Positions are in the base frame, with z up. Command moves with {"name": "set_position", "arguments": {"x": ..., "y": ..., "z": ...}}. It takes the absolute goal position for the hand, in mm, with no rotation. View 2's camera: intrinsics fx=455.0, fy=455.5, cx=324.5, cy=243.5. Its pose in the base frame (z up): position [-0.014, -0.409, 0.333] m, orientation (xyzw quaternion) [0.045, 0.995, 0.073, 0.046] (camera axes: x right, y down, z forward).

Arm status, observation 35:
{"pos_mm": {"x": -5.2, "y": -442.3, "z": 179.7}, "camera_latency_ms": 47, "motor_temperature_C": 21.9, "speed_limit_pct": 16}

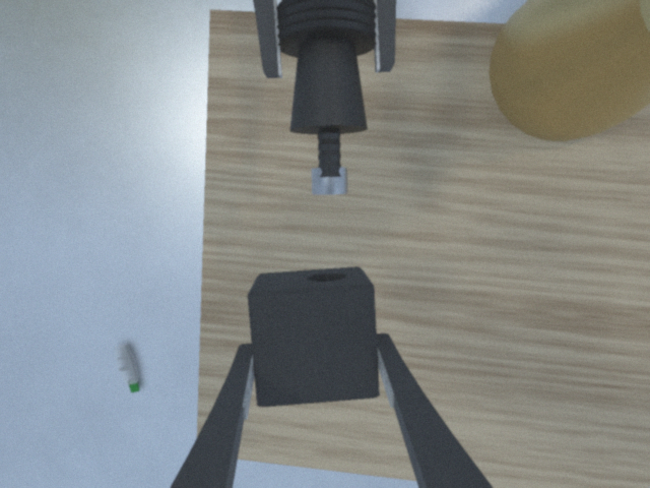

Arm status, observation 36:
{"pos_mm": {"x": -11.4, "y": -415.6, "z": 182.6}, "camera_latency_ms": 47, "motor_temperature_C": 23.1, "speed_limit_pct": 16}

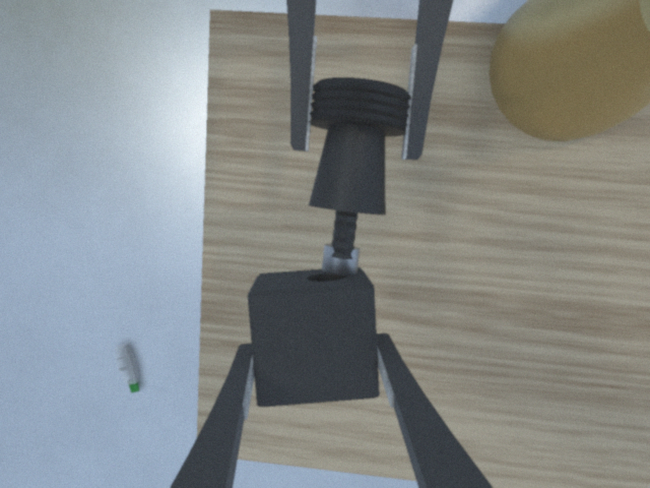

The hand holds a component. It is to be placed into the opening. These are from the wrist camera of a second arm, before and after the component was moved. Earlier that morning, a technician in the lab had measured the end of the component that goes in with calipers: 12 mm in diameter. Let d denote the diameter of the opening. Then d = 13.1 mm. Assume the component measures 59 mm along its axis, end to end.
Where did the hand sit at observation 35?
{"x": -5.2, "y": -442.3, "z": 179.7}
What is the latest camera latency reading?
47 ms
